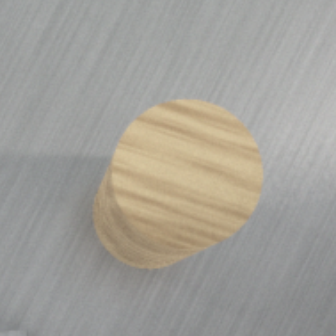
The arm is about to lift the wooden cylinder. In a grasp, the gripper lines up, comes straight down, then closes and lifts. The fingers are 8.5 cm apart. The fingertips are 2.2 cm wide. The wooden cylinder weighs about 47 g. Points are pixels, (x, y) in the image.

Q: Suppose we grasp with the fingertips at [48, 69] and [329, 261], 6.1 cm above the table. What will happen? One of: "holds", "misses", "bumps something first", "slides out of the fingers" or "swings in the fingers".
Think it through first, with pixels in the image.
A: Way in: clear.
The fingers overlap it by 2.4 cm from their tips.
Width at the pads: 3.3 cm
Once gripped, the pads press on it head-on.
Weight: about 47 g
Center of mass: [165, 196], 0.8 cm horizontally from the middle of where it's gripped
The pads can hold that.
Answer: holds
